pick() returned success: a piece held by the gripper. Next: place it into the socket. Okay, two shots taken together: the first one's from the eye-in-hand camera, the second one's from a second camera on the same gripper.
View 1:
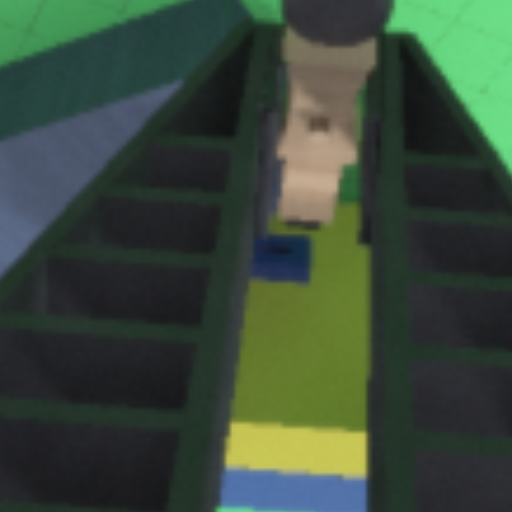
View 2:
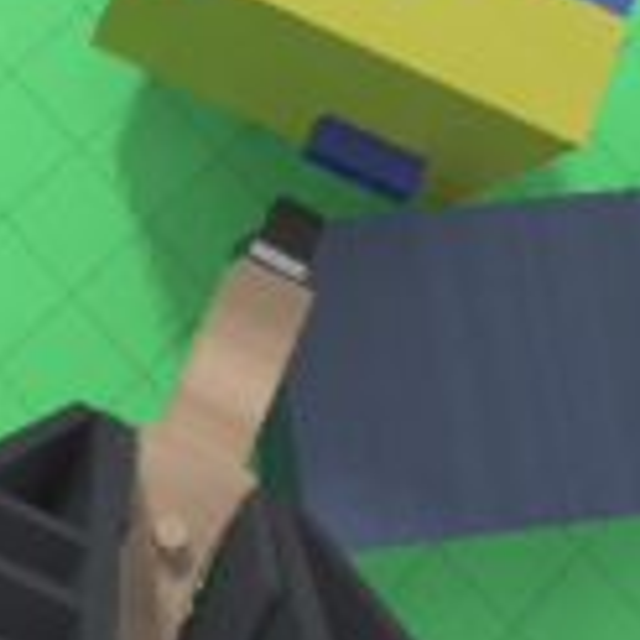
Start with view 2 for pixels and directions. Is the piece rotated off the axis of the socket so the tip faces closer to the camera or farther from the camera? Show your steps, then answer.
If it were straight, the piece would be seen about 78° from end-on
It's seen about 69° from end-on
Its tail end leans 78 - 69 = 9° closer to the camera, so its tip points farther from the camera
Answer: Farther

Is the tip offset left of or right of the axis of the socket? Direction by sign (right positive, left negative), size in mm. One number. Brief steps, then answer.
Tip at [301, 204], socket at [356, 177]
Gap along the axis ≈ 3.8 mm
Pushed straight in, it lands at [319, 162]
Its miss has a component of 40.3 px left
Scale that way ≈ 12.44 px/mm
Offset = 40.3 / 12.44 = 3.2 mm
Answer: -3.2
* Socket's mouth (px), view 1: [276, 249]
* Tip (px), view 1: [302, 226]
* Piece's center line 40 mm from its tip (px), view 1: [331, 37]
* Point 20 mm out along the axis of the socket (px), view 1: [281, 144]
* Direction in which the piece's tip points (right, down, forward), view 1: [-0.08, 0.63, 0.77]
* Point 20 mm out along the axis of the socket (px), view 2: [263, 411]
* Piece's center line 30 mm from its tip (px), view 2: [148, 560]
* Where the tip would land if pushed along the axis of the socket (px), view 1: [301, 245]

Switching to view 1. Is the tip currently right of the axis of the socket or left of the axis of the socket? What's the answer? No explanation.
Right

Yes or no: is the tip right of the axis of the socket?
Yes
